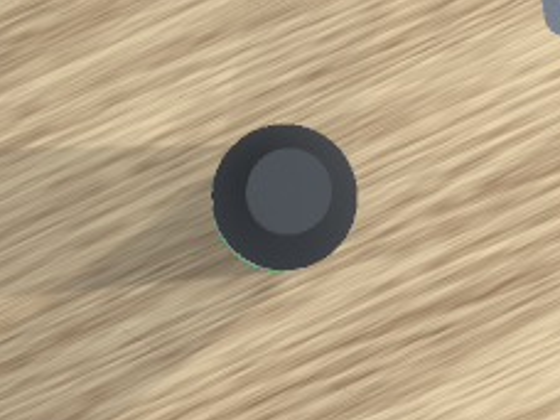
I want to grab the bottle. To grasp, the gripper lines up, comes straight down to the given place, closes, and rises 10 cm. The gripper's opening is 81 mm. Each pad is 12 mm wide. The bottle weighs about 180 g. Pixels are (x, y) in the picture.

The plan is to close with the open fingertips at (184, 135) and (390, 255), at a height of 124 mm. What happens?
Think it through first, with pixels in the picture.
Way in: clear.
The fingers overlap it by 24 mm from their tips.
Width at the pads: 27 mm
Once gripped, the pads press on it head-on.
Weight: about 180 g
Center of mass: (280, 201), 1 mm horizontally from the middle of where it's gripped
The pads can hold that.
Answer: It's held firmly, and lifts cleanly.
